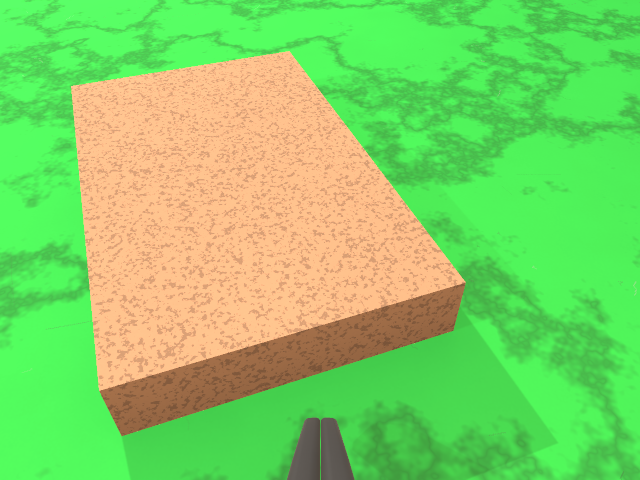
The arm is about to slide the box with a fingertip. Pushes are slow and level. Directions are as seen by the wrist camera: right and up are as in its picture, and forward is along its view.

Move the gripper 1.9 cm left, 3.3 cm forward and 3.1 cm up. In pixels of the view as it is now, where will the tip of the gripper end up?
(257, 289)

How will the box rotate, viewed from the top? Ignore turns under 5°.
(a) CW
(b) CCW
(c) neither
c

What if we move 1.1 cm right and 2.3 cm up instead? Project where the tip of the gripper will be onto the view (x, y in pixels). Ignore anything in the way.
(365, 332)

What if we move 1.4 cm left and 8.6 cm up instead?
(262, 67)

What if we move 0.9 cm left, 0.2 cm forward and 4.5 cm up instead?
(284, 241)

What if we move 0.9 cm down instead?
(320, 469)

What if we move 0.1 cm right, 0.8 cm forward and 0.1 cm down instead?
(324, 423)

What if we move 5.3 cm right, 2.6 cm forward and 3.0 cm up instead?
(507, 295)
